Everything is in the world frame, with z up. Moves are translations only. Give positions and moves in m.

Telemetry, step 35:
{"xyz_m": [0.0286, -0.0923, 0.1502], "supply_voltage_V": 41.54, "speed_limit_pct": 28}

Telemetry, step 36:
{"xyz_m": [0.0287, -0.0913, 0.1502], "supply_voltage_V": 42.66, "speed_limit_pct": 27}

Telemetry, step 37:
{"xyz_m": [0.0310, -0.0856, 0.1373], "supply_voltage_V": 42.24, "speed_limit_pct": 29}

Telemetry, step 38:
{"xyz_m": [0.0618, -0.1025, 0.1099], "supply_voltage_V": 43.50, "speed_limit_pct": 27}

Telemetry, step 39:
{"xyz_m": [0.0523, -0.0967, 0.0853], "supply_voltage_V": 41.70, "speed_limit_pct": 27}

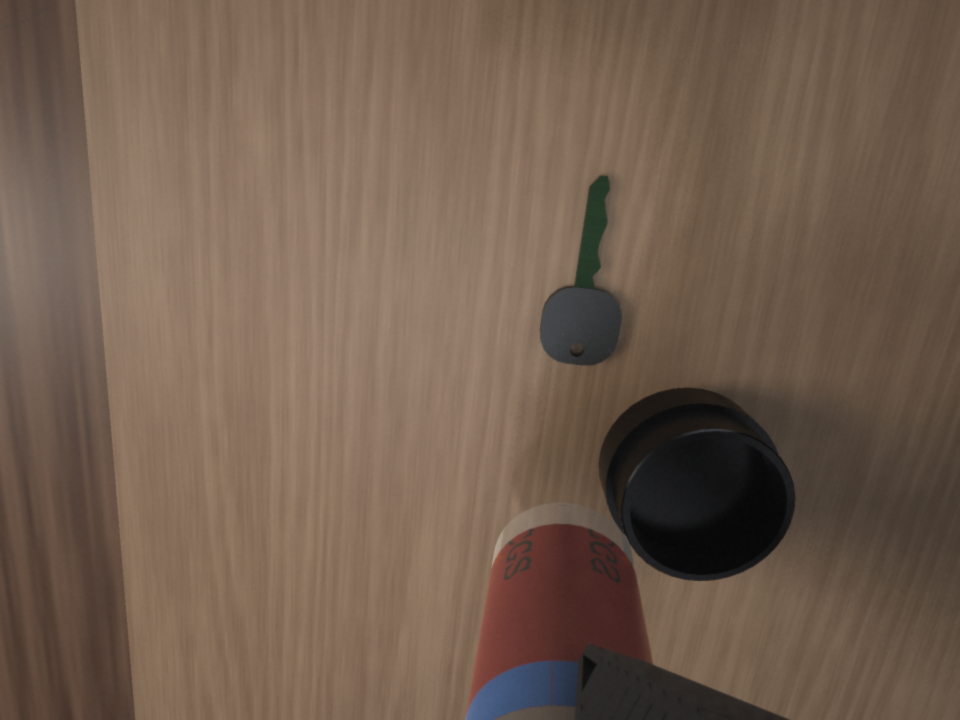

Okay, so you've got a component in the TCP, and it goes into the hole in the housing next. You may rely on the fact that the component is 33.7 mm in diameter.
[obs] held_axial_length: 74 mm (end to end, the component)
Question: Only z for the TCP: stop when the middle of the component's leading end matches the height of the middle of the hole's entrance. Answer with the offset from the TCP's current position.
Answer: [0.0000, 0.0000, -0.0086]
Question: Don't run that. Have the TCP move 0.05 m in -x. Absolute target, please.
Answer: [0.0023, -0.0967, 0.0853]
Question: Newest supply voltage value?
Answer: 41.70 V
